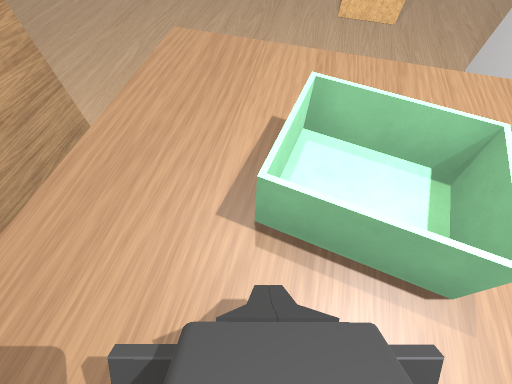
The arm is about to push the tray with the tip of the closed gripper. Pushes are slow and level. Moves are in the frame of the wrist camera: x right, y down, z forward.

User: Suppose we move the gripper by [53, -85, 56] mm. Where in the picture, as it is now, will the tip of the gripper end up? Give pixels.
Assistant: [338, 145]

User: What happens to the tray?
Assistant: It slides, and turns clockwise by about 30° (seen from above).

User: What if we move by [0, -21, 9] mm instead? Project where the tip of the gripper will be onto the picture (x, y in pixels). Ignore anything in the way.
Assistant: [267, 246]
